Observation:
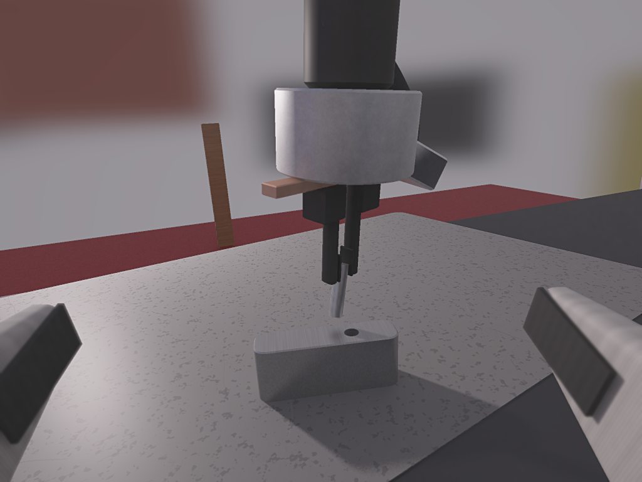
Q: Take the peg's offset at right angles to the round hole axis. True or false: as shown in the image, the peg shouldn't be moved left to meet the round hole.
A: True
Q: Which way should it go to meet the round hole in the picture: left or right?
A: Right
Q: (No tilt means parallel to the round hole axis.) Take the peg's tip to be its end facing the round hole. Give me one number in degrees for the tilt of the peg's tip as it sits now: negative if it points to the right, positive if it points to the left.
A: +9°
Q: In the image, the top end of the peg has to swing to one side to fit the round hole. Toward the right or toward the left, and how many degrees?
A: Toward the left, 9°
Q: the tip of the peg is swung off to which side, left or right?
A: left
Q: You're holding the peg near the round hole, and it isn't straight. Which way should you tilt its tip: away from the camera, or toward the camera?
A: away
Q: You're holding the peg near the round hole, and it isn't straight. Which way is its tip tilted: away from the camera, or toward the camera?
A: toward
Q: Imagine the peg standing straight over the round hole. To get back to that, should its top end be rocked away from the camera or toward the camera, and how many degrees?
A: Toward the camera, 12 degrees.
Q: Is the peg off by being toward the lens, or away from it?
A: Away from the lens, 9 mm.
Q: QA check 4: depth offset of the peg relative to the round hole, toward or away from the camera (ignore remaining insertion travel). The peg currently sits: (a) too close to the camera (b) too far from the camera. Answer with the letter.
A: b
